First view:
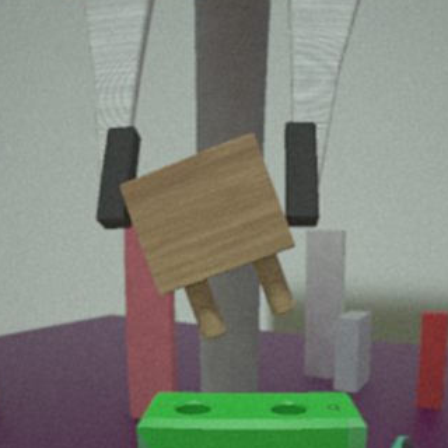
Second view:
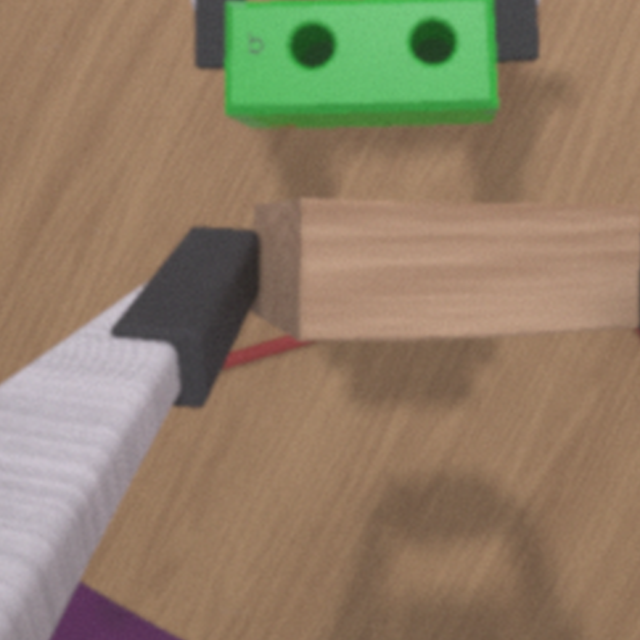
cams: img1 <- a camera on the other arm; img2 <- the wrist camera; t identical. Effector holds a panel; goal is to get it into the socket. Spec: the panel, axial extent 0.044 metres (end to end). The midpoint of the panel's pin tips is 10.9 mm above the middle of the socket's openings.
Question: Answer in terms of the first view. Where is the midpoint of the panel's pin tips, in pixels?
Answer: (249, 324)

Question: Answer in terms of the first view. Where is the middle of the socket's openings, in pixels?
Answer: (240, 408)

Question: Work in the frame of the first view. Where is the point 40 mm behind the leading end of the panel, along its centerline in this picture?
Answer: (195, 177)

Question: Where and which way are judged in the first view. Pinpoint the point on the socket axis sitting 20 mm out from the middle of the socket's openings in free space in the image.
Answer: (240, 307)

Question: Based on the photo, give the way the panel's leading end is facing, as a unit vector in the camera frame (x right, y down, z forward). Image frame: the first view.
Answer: [0.34, 0.93, 0.11]

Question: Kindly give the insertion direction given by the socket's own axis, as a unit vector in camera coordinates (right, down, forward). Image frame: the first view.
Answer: [0.00, 0.99, 0.12]

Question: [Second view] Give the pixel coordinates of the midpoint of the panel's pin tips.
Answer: (361, 258)

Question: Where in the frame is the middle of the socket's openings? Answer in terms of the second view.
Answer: (372, 43)

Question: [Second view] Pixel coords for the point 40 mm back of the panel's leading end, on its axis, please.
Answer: (467, 269)

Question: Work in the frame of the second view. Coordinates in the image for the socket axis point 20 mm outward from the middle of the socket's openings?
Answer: (361, 15)

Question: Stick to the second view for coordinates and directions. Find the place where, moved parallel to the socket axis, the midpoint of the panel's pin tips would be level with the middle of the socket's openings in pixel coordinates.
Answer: (367, 255)

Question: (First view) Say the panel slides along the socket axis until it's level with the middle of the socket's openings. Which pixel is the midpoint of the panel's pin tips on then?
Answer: (249, 365)

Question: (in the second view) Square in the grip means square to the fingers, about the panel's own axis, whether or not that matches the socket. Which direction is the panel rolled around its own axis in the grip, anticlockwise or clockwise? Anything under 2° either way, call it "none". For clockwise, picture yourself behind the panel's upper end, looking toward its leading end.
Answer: none

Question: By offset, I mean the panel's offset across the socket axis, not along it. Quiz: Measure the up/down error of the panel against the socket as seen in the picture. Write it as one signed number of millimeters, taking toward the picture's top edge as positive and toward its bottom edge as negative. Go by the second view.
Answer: -33 mm

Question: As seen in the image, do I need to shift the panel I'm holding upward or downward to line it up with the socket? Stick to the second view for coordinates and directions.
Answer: upward

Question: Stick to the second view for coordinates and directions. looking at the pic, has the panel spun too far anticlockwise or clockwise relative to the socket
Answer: clockwise

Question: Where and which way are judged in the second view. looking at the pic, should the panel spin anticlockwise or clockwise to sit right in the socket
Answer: anticlockwise
